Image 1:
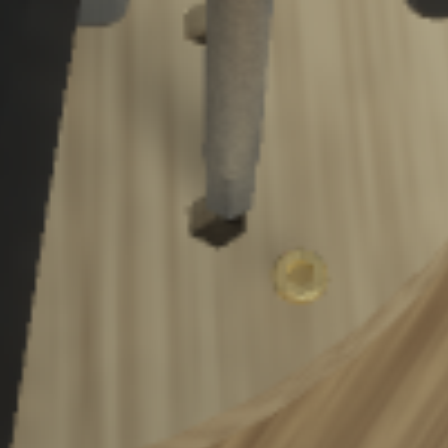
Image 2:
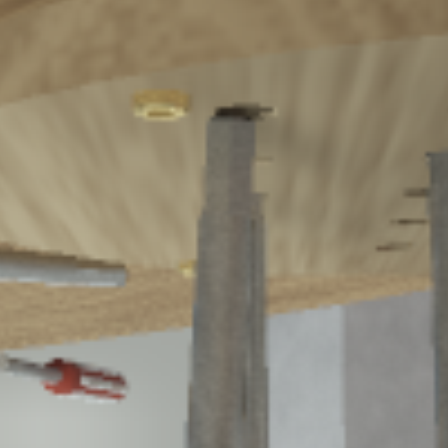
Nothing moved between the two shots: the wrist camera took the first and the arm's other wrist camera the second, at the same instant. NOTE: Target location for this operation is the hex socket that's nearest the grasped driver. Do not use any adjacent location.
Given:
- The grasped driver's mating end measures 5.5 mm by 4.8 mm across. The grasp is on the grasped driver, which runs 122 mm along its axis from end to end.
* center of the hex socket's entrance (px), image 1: [216, 218]
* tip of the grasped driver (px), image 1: [228, 197]
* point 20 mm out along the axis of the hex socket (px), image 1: [208, 129]
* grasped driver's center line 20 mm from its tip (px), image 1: [233, 105]
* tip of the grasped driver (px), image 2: [231, 120]
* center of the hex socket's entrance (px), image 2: [244, 112]
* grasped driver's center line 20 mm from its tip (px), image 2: [221, 318]
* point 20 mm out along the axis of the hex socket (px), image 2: [246, 313]
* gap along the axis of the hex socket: 0.3 mm
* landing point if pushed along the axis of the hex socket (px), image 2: [231, 117]
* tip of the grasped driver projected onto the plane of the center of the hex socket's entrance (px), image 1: [228, 198]
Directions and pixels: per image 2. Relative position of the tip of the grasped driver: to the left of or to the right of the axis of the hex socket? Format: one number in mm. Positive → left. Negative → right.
1.3
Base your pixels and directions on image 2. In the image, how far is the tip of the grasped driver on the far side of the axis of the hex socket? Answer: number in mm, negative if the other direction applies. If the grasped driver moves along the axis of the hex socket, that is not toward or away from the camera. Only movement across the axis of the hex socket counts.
2.3
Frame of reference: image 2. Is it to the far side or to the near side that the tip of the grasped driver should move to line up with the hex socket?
near side
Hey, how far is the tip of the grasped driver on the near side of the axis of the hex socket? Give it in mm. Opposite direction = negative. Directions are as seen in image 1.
-2.3
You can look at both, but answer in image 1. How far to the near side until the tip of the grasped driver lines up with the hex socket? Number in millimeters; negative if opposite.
2.3
